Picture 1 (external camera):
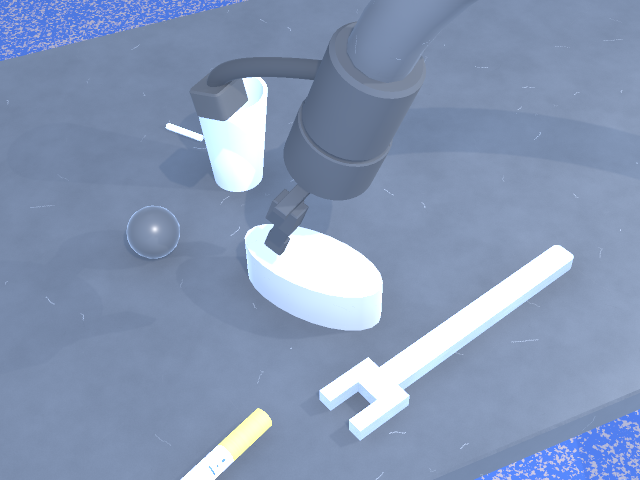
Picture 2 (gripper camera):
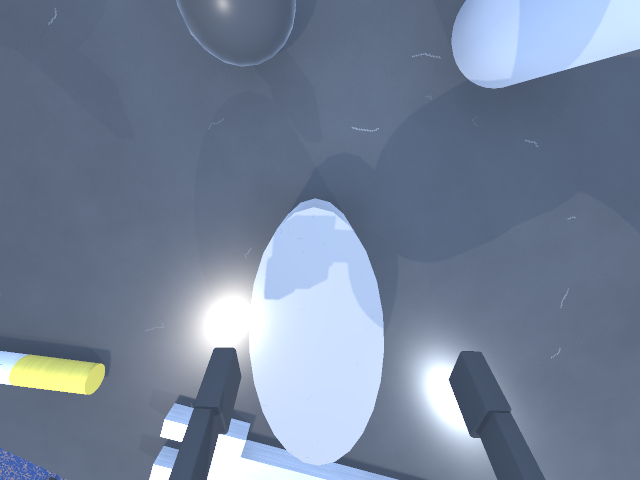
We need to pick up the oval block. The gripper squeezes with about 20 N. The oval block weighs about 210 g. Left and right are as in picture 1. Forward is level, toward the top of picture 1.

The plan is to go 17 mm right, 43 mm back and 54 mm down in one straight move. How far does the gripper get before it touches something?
About 42 mm
